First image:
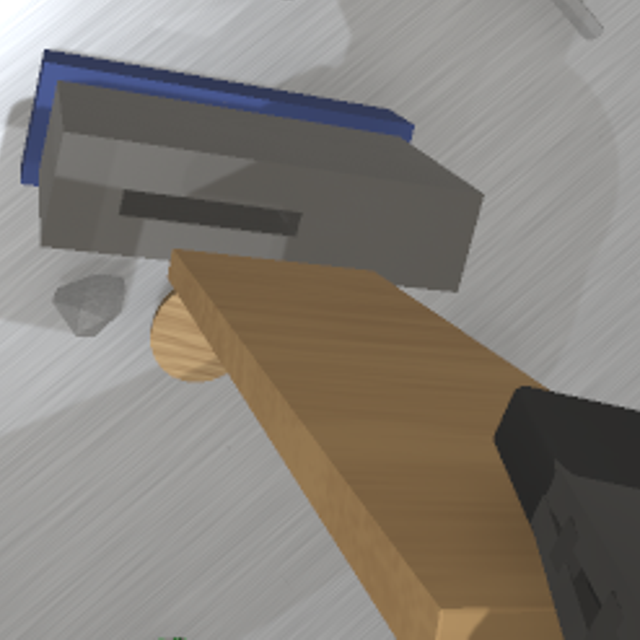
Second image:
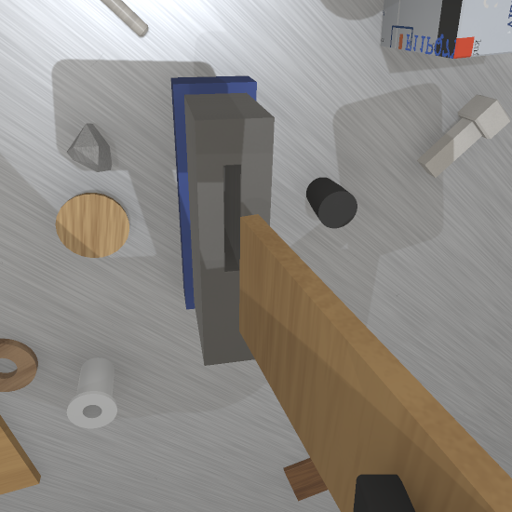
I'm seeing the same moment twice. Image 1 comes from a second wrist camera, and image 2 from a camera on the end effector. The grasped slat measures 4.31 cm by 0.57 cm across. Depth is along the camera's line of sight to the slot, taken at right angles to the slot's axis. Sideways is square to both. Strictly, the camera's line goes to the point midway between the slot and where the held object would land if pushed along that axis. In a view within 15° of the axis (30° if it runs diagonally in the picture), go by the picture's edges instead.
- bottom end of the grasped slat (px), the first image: (273, 274)
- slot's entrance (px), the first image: (213, 214)
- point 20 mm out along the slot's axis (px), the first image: (234, 253)
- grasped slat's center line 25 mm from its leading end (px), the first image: (323, 320)
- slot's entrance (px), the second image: (232, 221)
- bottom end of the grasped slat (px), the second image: (247, 276)
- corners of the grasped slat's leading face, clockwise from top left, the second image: (240, 216), (258, 213), (254, 326), (238, 330)
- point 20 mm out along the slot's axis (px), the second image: (242, 247)
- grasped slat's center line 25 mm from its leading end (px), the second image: (281, 323)
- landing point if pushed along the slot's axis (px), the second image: (233, 236)
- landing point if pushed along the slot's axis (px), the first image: (238, 216)
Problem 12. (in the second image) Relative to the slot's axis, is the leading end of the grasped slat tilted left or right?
left
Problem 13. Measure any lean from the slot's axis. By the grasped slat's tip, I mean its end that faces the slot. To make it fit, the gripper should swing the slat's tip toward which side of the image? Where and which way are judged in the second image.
Right
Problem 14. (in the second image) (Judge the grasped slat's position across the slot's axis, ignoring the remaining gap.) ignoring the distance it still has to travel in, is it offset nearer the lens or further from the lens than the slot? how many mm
further from the lens, 5.8 mm
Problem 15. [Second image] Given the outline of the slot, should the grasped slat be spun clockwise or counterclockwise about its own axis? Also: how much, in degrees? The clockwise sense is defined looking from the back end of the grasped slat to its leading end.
0 degrees
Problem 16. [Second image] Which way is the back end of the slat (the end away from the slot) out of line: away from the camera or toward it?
Away from the camera
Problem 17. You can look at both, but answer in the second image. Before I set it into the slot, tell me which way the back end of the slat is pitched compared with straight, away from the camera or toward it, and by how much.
Away from the camera by 3°
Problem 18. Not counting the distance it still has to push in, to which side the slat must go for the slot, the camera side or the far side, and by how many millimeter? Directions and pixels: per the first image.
To the camera side, 3.9 mm.
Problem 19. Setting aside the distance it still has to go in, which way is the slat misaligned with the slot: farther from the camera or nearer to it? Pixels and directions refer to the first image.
Farther
